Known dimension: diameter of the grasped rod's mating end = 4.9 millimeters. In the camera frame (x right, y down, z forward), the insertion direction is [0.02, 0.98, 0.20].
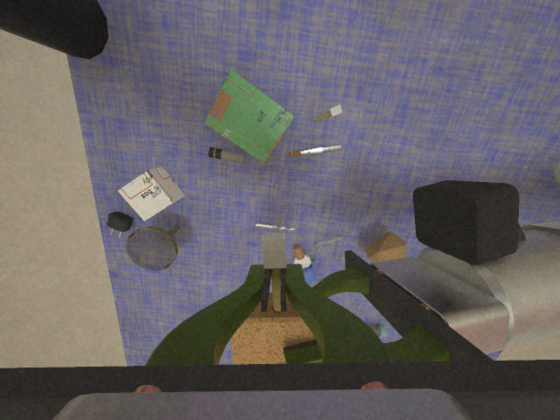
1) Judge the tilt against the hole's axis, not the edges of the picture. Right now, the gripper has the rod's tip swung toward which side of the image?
Right
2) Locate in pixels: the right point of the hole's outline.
[285, 307]
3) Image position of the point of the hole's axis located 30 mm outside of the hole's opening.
[276, 250]
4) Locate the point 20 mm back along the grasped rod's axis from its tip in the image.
[276, 270]
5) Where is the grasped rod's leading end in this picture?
[278, 310]
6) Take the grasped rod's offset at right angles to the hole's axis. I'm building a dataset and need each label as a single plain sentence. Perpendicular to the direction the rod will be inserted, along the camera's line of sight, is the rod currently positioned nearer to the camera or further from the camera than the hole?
It is positioned nearer to the camera.
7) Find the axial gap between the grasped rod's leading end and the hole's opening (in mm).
1.0
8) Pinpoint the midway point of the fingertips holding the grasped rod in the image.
[276, 267]
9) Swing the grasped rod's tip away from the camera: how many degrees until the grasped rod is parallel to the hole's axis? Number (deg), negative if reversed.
5
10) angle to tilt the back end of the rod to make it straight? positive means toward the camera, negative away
+5°
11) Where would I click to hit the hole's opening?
[278, 307]
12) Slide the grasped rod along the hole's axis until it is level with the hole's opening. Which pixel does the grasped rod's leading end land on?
[278, 312]
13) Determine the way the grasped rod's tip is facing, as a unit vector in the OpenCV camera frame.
[0.05, 0.99, 0.11]
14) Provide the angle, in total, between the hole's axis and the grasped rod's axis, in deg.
6
